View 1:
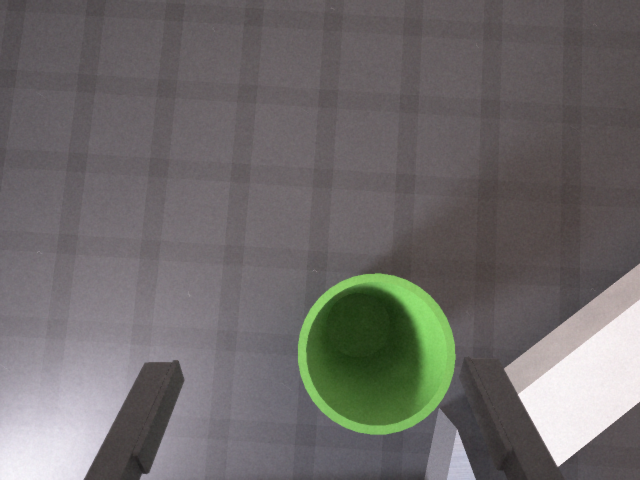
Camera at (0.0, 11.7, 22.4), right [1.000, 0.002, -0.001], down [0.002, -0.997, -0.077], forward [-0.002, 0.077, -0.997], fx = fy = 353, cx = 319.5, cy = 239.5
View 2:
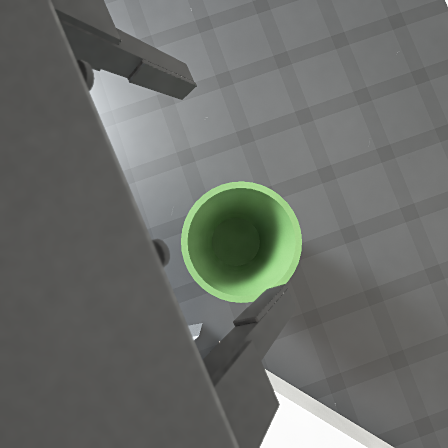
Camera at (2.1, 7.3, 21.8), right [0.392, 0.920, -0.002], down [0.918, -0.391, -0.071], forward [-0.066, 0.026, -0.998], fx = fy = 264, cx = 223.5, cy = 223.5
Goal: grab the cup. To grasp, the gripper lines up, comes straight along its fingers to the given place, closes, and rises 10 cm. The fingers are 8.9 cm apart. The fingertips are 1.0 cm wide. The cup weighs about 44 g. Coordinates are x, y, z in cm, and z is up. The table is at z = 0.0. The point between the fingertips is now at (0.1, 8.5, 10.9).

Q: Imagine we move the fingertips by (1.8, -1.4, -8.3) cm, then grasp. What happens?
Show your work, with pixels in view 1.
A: Open fingertips: (272, 351) and (433, 349)
Their height above the table: 2.5 cm
Way in: clear.
The fingers overlap it by 4.3 cm from their tips.
Width at the pads: 4.9 cm
Once gripped, the pads press on it about 20° from head-on.
Weight: about 44 g
Center of mass: (364, 334)
The pads can hold that.
Answer: It's held firmly, and lifts cleanly.
